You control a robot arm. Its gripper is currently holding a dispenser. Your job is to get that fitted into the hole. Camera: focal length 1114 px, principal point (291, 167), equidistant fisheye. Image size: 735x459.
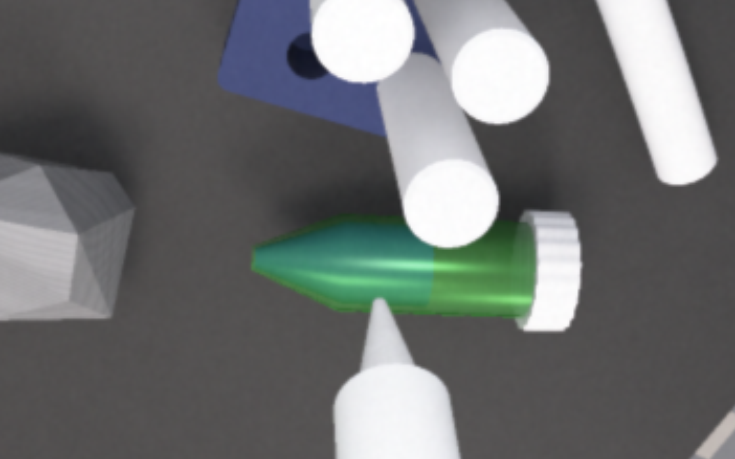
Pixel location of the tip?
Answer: (379, 303)

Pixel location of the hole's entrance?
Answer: (311, 55)

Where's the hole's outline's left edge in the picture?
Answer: (286, 58)

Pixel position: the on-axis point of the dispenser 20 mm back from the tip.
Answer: (389, 385)

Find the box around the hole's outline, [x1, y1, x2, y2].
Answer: [286, 32, 336, 79]

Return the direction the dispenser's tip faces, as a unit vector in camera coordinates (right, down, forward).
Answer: [-0.01, -0.50, 0.87]

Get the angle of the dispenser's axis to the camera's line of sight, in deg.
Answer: 37.3

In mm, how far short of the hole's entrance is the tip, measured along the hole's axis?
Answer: 86.6 mm

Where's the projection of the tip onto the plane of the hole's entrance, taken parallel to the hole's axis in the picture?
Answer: (352, 120)

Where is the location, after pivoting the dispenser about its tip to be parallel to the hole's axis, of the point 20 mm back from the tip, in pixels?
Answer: (389, 370)

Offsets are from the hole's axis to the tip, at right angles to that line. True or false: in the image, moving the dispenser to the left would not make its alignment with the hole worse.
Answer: True

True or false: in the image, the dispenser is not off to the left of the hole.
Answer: True

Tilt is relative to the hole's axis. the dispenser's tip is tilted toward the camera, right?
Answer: yes

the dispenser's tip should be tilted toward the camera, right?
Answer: no

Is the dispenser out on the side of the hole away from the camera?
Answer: Yes
